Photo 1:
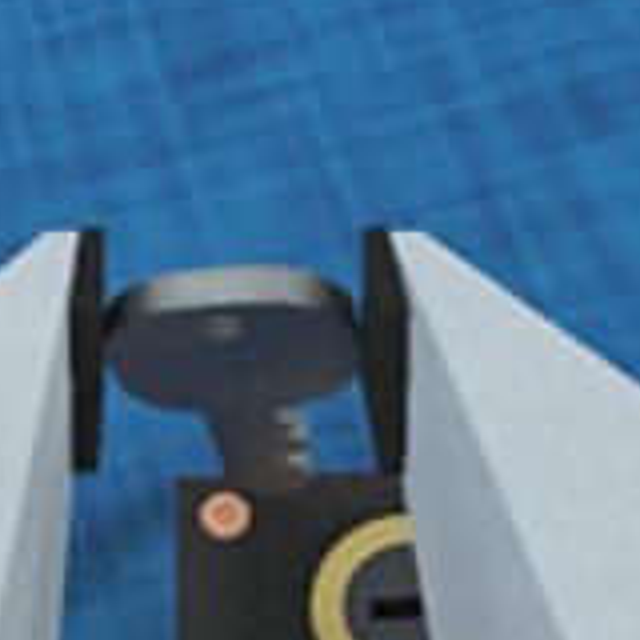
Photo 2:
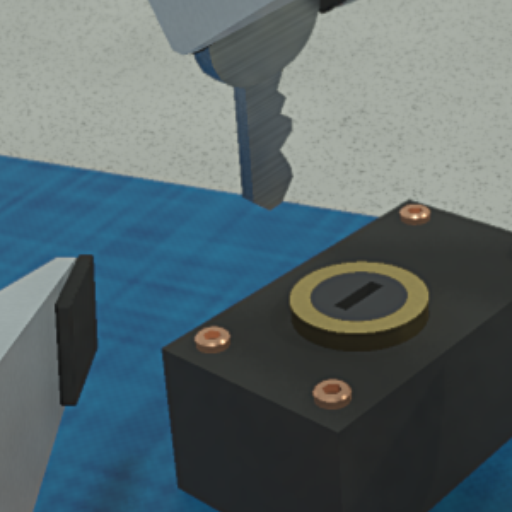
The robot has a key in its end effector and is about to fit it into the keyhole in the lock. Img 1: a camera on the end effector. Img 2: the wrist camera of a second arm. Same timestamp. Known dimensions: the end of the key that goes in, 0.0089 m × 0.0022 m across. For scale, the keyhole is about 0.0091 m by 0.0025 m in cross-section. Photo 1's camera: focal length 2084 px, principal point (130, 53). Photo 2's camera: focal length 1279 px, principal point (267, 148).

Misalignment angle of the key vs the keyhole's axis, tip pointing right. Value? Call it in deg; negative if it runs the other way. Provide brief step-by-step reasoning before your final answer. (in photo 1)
Tip at (278, 483)
30 mm back along its center line: (236, 352)
If it were straight, that would be at (266, 320)
The difference has a component of 30.4 px left
At about 11.48 px/mm, that's 30.4 / 11.48 = 2.6 mm
Its upper end leans asin(2.6 / 30) = 5° that way, so its tip points right
Answer: 5
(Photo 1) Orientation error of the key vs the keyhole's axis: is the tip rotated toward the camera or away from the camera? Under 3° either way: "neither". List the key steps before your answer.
If it were straight, the key would be seen about 28° from end-on
It's seen about 23° from end-on
Its upper end leans 28 - 23 = 5° toward the camera, so its tip points away from the camera
Answer: Away
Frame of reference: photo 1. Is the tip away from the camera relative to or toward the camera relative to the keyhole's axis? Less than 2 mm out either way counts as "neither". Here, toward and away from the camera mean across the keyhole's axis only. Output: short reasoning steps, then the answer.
Photo 1: tip at (278, 483), keyhole at (413, 607)
Photo 2: tip at (270, 203), keyhole at (358, 295)
Let g be the gap along the axis, d the offset away from photo 1's camera, and s the offset to the right in photo 1
s ≈ -13.4 mm
In photo 1 it looks 10.9 mm out along the axis: 0.42 g + 0.91 d + 0.06 s = 10.9
In photo 2 it looks 13.4 mm out along the axis: 0.86 g + 0.34 d + 0.37 s = 13.4
Solving: g = 19.9 mm, d = 3.7 mm
Answer: Away
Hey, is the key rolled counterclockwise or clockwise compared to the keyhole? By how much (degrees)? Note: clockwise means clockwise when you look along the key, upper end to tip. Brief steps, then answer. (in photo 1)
Across its tip, its midline runs from (264, 484) to (291, 482)
Matched to the keyhole, that would run from (264, 484) to (291, 482)
So it's rolled about 0°
Answer: 0°
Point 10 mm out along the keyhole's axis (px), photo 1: (415, 565)
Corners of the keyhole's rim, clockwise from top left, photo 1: (369, 598), (457, 595), (459, 617), (370, 620)
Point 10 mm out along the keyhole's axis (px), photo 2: (356, 237)
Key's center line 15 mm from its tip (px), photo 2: (264, 111)
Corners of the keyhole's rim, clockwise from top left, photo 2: (333, 305), (371, 281), (383, 286), (346, 310)
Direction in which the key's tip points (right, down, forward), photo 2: [0.06, 0.85, 0.52]
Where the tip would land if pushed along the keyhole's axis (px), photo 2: (279, 324)
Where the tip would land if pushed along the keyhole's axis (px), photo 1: (284, 572)
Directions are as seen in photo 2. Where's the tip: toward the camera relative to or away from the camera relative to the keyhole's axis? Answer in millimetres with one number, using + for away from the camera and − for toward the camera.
-6.9
